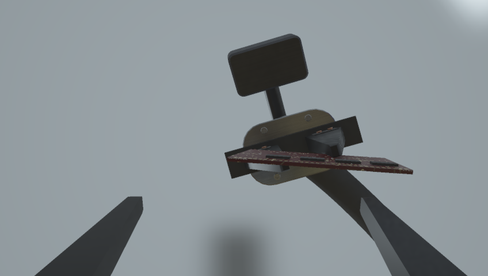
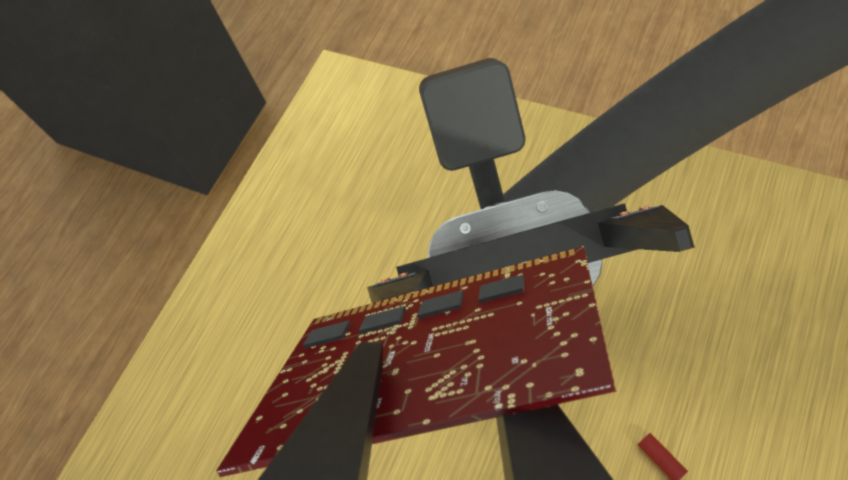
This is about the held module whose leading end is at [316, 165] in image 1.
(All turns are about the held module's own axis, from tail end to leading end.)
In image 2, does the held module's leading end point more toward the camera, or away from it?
Away
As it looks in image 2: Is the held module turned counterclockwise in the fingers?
Yes
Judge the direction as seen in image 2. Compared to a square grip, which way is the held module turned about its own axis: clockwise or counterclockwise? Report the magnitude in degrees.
19 degrees counterclockwise
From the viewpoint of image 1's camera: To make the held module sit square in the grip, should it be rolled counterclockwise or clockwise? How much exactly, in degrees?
19 degrees counterclockwise
